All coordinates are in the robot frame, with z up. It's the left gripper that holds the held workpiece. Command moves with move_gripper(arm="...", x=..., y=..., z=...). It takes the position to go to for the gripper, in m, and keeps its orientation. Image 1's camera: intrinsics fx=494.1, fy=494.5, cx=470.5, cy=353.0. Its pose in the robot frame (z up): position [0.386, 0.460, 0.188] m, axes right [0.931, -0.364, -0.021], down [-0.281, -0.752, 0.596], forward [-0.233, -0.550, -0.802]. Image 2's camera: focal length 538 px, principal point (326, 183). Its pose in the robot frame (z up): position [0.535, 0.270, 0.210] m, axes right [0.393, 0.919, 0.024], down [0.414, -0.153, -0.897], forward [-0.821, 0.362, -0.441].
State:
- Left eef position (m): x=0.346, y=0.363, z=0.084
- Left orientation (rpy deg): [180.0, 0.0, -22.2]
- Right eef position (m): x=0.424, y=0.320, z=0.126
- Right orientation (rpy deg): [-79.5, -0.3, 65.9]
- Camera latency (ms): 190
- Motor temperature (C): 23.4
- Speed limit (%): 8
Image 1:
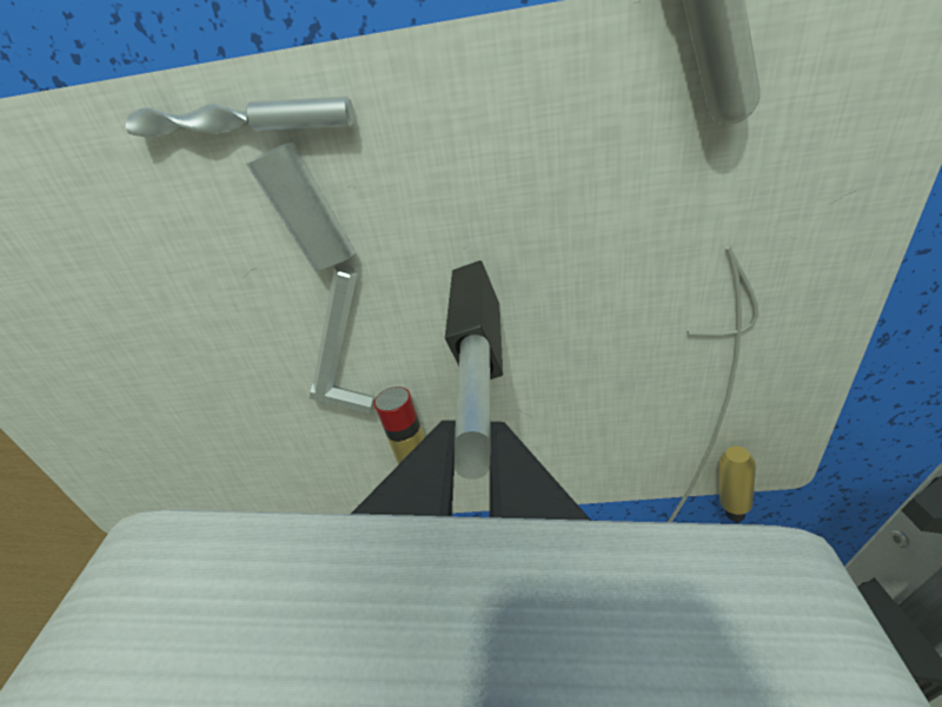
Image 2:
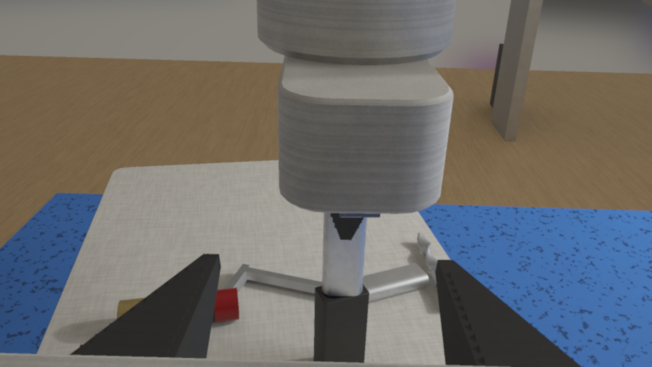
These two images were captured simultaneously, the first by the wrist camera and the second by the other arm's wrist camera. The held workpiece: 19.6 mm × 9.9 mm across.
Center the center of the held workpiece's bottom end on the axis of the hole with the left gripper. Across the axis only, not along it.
move_gripper(arm="left", x=0.346, y=0.363, z=0.084)

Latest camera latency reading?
190 ms
